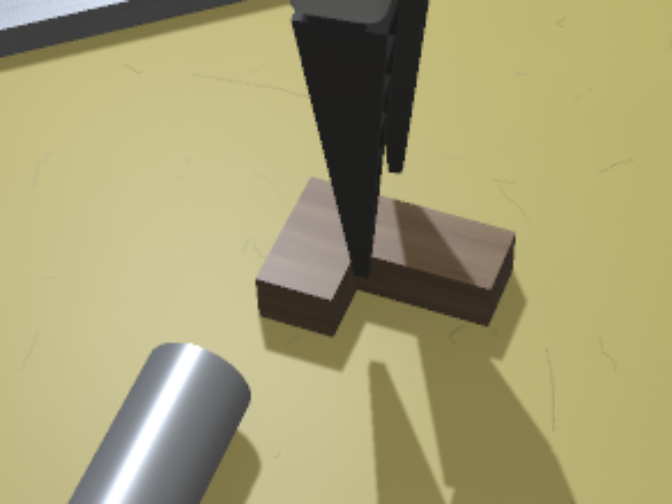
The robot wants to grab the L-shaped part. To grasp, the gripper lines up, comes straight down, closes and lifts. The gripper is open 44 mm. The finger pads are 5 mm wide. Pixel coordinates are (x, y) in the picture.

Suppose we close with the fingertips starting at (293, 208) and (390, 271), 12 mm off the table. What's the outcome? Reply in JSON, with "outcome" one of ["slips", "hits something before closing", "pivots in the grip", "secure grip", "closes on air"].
{"outcome": "hits something before closing"}
